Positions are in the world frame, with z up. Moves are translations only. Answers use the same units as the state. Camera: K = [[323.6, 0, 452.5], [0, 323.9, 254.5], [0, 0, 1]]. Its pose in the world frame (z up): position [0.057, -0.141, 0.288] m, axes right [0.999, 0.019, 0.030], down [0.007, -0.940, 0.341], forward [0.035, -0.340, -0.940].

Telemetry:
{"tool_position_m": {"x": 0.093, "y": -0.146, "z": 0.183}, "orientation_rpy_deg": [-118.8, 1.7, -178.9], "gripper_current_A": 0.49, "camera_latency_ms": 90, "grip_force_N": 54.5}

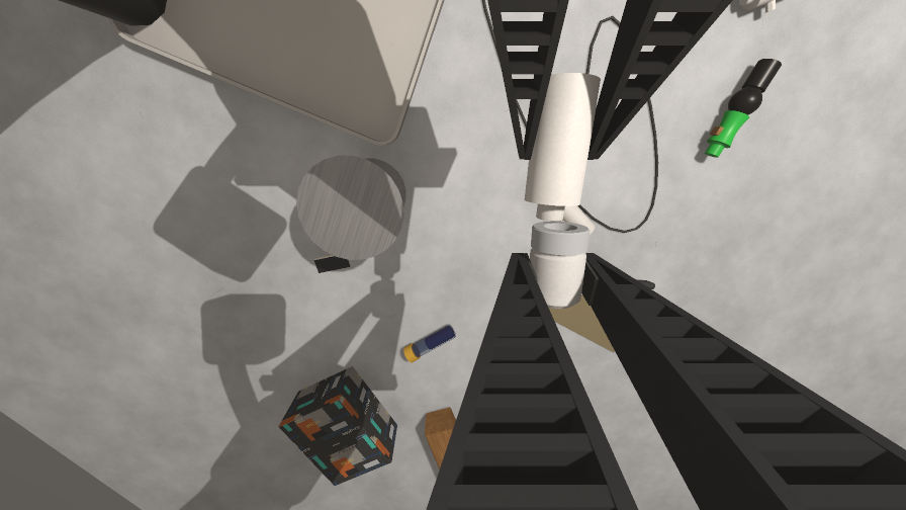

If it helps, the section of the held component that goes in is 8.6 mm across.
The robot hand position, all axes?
{"x": 0.093, "y": -0.146, "z": 0.183}
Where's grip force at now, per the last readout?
54.5 N
